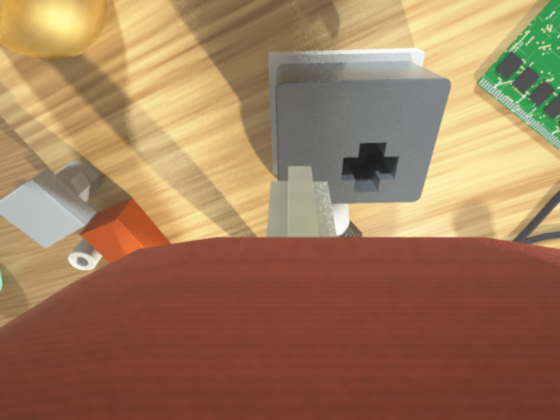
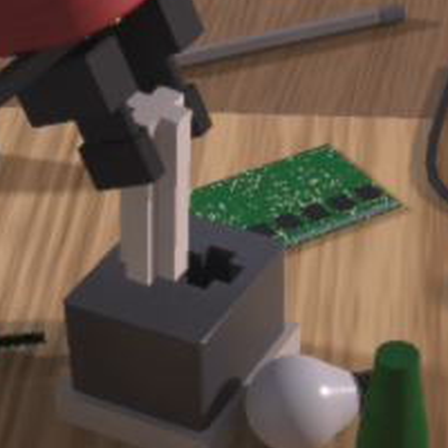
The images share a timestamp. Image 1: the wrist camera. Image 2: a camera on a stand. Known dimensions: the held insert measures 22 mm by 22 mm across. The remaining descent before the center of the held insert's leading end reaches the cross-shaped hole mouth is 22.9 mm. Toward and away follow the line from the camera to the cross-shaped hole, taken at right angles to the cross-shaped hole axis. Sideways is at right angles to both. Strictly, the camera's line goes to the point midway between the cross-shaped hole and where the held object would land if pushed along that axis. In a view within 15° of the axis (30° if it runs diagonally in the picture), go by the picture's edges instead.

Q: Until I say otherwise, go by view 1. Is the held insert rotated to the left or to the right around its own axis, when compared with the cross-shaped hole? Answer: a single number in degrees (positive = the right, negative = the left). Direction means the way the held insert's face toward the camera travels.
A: +1
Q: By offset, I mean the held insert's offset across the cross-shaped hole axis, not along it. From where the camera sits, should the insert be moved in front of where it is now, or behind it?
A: behind
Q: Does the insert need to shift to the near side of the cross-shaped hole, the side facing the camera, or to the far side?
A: far
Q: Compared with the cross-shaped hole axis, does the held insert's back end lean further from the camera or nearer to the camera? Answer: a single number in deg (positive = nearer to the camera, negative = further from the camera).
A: -4
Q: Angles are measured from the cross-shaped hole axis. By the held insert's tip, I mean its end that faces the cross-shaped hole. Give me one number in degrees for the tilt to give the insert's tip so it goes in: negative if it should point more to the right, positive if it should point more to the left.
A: +3°
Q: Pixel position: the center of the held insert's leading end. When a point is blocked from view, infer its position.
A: (298, 190)
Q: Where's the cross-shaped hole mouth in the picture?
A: (369, 168)
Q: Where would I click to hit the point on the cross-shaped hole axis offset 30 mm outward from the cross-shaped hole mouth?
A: (388, 204)
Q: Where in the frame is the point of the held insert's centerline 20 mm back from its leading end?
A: (300, 223)
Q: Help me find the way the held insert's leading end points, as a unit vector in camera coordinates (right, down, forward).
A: [0.02, -0.62, 0.78]
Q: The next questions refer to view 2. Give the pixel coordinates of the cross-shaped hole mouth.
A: (207, 266)
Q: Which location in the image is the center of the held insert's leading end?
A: (153, 264)
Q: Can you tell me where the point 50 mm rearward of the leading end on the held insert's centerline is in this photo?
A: (154, 146)
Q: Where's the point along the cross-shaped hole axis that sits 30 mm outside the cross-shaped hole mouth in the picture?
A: (205, 199)
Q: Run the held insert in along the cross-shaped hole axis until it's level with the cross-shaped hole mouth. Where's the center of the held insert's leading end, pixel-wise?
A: (156, 315)
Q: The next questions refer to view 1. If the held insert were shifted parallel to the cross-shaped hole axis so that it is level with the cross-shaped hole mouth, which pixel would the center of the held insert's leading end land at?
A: (296, 164)
